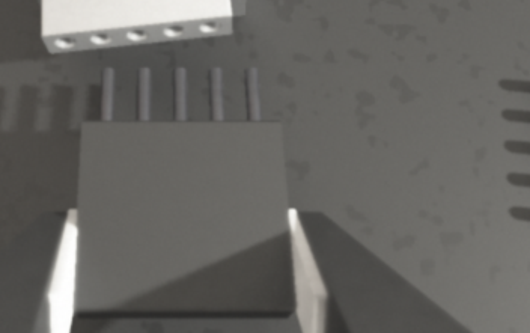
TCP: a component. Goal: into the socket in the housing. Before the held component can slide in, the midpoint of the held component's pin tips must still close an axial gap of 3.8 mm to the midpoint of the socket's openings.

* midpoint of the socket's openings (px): (138, 34)
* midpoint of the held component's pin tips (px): (179, 70)
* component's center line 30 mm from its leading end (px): (183, 293)
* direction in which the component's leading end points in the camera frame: [0.00, -0.86, 0.52]
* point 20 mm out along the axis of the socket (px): (147, 176)
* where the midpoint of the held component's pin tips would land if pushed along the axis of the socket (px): (177, 46)
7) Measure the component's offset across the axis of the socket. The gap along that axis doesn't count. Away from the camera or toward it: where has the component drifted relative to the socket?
Away from it
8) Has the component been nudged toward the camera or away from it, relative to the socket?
Away from it
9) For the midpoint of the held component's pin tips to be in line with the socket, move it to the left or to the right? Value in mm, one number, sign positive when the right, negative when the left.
-5
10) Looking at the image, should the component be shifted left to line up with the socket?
Yes
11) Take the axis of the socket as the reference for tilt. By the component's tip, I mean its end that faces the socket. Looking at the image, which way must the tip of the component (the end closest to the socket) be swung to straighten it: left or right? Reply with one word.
left
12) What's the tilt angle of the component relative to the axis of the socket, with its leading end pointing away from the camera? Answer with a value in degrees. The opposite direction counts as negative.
2
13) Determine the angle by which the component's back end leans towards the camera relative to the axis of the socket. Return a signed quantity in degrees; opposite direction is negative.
2
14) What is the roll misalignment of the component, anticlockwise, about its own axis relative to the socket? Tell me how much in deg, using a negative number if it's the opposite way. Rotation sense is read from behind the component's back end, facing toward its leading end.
-6
